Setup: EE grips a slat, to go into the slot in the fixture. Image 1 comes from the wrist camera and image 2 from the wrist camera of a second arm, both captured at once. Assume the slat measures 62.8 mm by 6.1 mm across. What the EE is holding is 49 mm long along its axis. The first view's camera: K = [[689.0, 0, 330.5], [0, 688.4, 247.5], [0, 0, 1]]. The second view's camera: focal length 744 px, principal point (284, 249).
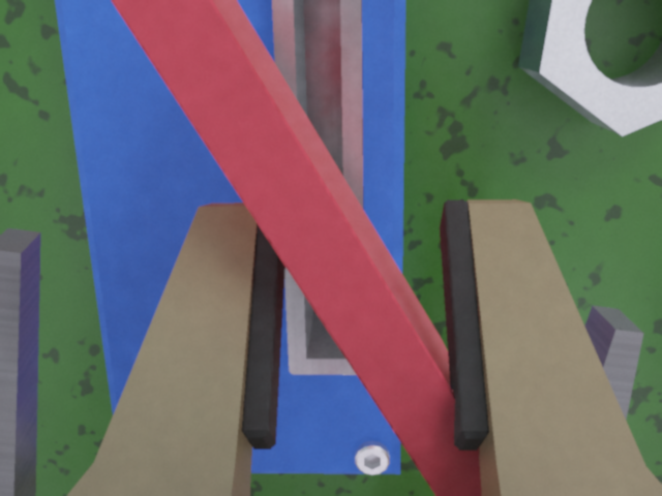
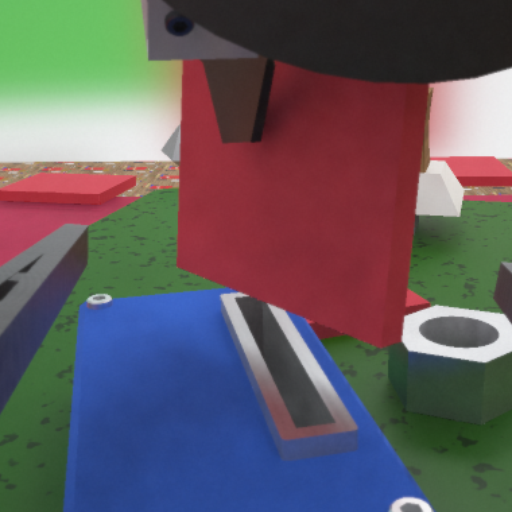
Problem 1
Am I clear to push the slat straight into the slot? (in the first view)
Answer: Not yet. Tilt the slat's back end 5° left and 3° down in the image, pivoting on its leading end. Turn it 30° clockwise, as seen from its back end. Shift the slat 0.5 mm left and 2.6 mm down in the image. Then push it straight in.
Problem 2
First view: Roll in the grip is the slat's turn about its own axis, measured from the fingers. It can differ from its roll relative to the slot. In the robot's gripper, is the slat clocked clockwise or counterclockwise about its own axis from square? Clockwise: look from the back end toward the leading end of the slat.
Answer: counterclockwise
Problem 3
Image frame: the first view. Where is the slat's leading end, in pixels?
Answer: (321, 179)
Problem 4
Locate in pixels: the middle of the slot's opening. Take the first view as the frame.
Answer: (321, 181)
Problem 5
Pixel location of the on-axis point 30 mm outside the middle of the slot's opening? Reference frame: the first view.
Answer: (307, 237)
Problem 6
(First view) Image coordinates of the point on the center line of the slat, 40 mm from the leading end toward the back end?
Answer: (337, 256)
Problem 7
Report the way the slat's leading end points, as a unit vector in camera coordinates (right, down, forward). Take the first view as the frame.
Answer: [-0.05, -0.27, 0.96]
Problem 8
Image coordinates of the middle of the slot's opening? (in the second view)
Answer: (275, 348)
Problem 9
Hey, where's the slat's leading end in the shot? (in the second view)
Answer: (274, 300)
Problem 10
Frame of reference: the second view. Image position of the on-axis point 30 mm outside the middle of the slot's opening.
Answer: (272, 210)
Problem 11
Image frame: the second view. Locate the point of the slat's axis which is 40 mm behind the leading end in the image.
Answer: (286, 107)
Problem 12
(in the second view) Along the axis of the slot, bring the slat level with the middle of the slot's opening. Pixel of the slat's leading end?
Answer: (275, 343)
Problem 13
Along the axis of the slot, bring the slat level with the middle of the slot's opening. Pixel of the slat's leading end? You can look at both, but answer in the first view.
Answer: (324, 166)
